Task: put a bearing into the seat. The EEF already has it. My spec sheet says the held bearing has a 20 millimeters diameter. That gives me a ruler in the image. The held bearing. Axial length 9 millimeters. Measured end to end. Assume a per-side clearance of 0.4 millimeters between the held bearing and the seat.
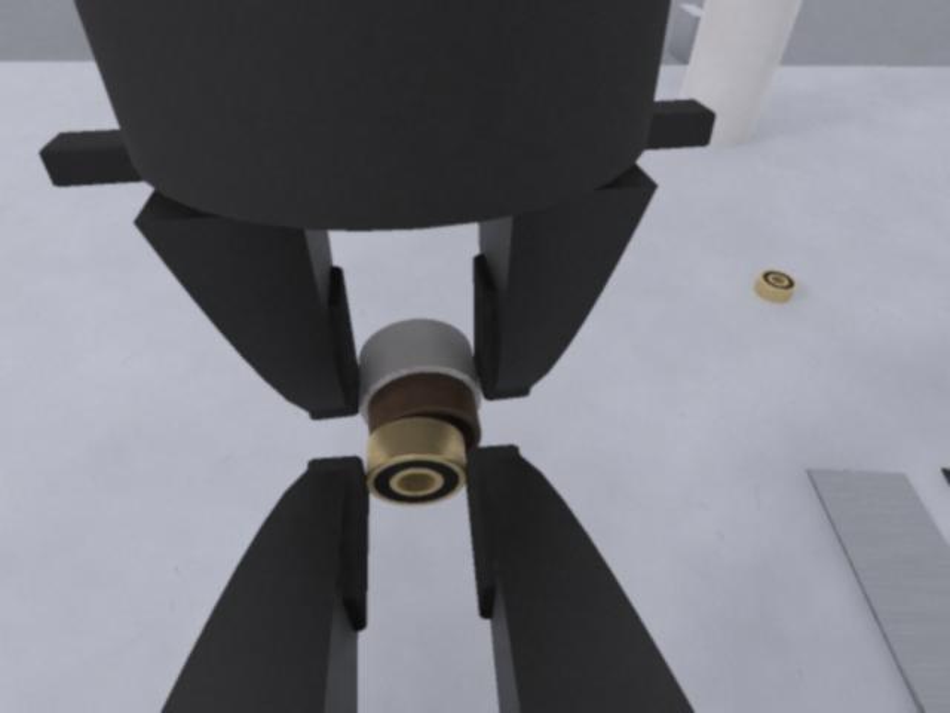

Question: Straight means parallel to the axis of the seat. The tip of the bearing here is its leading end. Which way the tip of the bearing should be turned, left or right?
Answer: It should be turned to the left.
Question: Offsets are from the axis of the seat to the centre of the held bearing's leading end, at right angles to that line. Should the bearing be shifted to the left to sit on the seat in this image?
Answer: No
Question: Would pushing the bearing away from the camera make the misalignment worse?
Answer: No
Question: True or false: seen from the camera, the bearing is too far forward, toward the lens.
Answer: True
